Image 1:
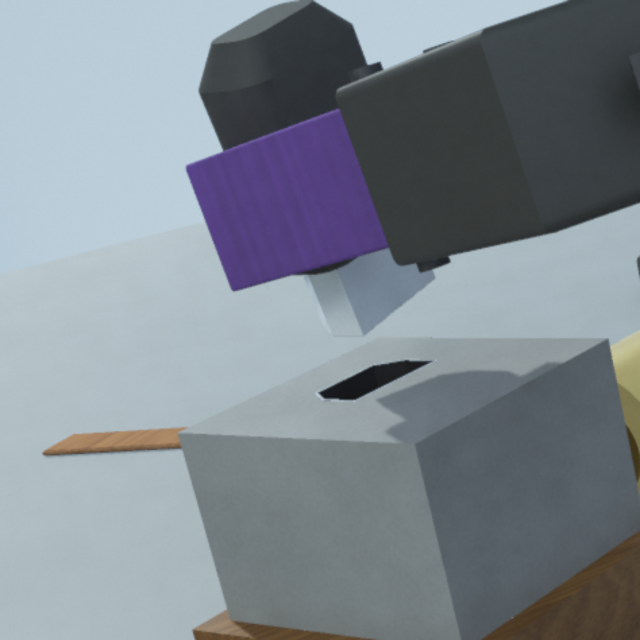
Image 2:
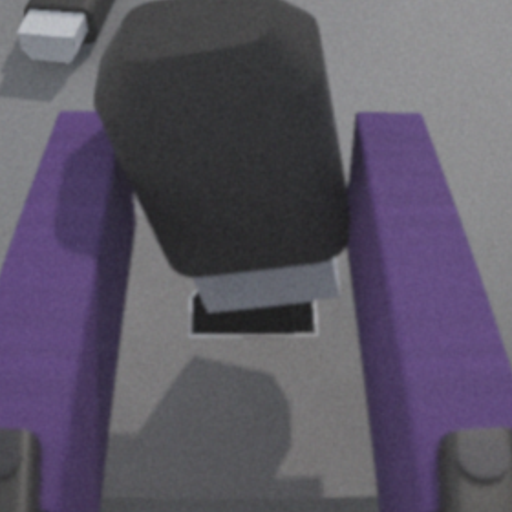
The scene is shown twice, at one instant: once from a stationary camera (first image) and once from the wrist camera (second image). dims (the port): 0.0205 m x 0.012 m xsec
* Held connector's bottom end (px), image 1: (375, 307)
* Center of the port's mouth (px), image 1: (370, 379)
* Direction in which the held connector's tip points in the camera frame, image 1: [0.29, 0.83, 0.47]
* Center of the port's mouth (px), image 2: (252, 303)
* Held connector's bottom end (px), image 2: (272, 274)
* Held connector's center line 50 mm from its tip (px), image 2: (195, 27)
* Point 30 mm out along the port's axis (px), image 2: (252, 190)
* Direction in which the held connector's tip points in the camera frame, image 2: [0.18, 0.67, 0.72]
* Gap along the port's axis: 12 mm
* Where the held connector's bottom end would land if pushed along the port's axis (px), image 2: (271, 313)
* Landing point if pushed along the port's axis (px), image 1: (391, 373)
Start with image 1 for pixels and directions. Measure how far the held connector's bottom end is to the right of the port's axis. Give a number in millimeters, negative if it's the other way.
4
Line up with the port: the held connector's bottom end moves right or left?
Left
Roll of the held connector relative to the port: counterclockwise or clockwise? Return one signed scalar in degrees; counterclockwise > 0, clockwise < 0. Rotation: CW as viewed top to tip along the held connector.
0
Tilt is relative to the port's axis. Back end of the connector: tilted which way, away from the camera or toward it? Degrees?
Toward the camera, 8°
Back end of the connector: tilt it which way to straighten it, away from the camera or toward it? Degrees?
Away from the camera, 8°
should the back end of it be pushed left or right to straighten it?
right
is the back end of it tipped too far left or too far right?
left
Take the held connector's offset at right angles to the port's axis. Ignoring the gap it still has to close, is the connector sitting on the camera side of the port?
No
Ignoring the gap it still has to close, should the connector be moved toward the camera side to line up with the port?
Yes
